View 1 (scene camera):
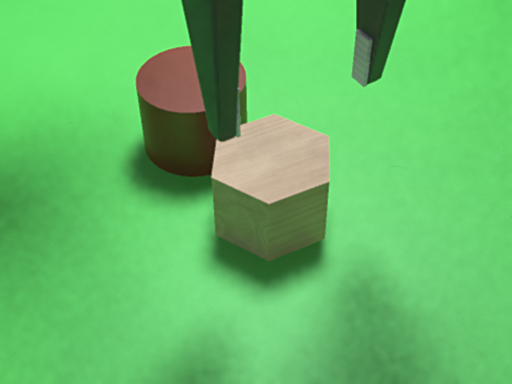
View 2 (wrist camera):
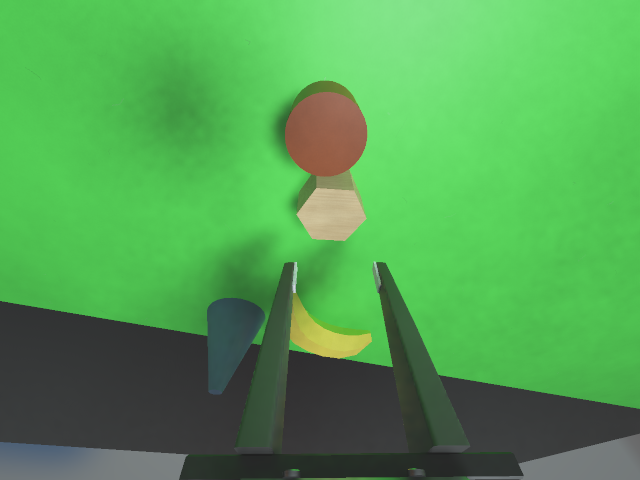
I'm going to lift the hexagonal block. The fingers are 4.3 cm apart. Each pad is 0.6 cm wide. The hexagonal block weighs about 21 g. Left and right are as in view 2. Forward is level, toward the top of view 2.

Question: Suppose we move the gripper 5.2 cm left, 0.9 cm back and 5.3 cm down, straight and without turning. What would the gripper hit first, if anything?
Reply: The hexagonal block
